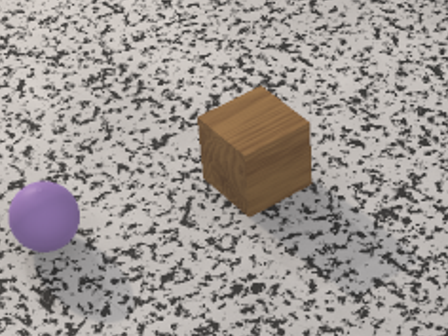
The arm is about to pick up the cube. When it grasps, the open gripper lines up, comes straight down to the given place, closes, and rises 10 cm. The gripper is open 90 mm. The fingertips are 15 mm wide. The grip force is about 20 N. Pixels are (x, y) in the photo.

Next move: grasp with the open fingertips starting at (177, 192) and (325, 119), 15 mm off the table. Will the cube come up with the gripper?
Yes
